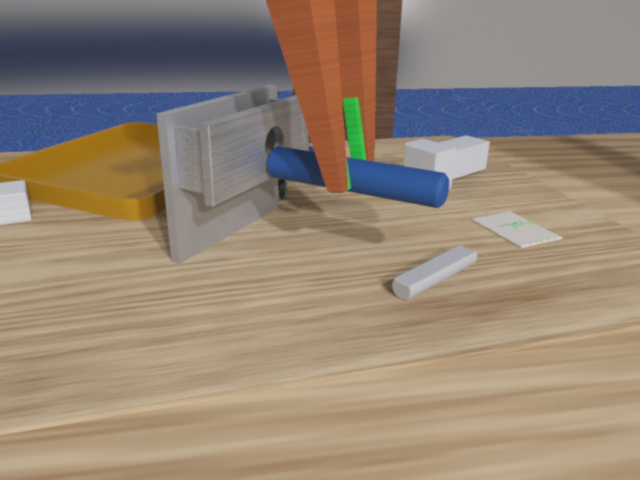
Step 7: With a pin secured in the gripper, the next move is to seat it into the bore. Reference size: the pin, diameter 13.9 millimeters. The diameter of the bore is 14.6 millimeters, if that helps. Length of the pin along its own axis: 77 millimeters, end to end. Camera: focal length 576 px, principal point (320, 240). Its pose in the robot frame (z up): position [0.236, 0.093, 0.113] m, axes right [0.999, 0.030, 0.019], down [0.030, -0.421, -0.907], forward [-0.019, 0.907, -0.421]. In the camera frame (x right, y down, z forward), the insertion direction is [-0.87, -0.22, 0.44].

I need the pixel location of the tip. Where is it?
(273, 161)

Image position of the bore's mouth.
(274, 143)

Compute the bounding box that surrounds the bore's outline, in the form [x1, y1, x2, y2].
[265, 126, 283, 159]

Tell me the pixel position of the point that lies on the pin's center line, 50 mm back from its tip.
(379, 179)

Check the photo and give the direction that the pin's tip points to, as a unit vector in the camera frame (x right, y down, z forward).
[-0.88, -0.20, 0.42]

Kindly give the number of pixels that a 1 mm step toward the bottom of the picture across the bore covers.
2.3

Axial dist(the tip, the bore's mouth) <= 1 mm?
Yes

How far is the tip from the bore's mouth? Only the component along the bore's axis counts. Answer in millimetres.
0 mm

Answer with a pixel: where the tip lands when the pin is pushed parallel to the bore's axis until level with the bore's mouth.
(272, 161)

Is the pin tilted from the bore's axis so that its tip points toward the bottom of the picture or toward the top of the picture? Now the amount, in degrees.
Down, 1°

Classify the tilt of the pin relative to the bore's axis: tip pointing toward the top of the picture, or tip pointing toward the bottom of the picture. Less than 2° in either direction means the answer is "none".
none

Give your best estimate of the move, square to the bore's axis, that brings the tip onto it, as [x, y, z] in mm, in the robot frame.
[0.7, 1.4, 7.8]

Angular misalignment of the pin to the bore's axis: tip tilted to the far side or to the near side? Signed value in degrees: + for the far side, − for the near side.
-1

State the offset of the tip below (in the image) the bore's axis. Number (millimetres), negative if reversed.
8

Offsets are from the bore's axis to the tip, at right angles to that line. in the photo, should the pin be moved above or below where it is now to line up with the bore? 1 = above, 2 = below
1

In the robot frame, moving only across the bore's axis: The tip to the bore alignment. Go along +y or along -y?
+y

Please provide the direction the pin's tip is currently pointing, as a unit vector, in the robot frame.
[-0.90, 0.44, -0.01]
